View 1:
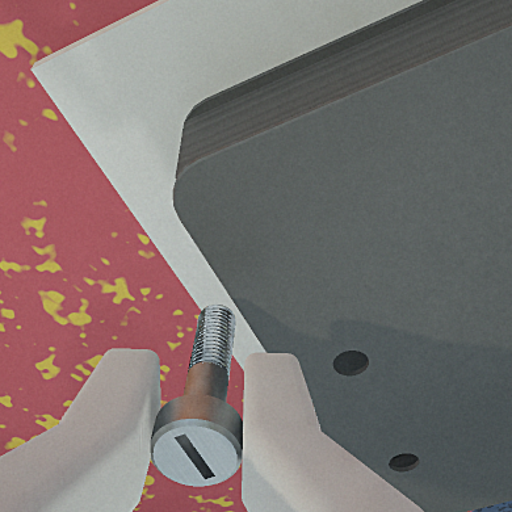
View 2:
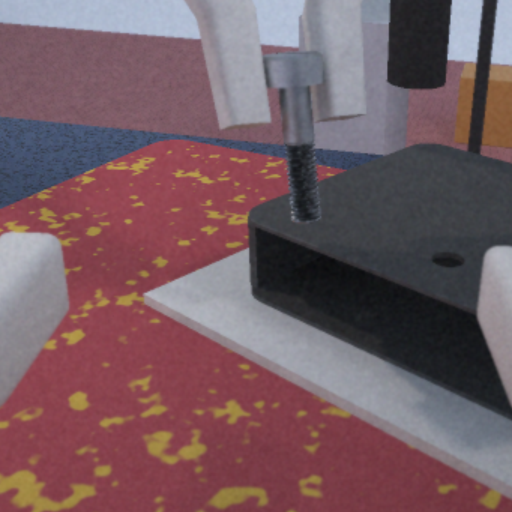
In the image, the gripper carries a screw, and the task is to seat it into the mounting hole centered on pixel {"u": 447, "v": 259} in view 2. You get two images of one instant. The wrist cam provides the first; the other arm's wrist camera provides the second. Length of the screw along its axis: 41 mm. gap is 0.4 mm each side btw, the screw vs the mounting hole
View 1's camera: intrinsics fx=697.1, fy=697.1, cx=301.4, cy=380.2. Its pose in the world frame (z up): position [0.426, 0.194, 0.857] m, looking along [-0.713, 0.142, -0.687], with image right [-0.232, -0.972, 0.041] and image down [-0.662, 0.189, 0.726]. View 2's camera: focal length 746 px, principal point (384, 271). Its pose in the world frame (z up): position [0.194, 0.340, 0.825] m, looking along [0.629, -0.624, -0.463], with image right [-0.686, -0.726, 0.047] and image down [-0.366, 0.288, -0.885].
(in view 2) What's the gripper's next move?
Swing the screw's tail end 6 degrees right and 7 degrees to the near side, pivoting on its tip. Shift the screw 37 mm right and 4 mm to the near side. Then push it straight in.
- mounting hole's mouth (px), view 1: (350, 363)
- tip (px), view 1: (217, 319)
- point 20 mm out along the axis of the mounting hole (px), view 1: (358, 427)
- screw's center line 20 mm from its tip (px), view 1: (208, 377)
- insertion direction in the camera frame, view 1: [-0.04, -0.73, 0.69]
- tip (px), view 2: (306, 219)
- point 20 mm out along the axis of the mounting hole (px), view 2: (454, 187)
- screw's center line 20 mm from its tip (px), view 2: (299, 142)
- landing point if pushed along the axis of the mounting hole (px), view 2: (306, 246)
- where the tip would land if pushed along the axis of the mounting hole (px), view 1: (219, 295)
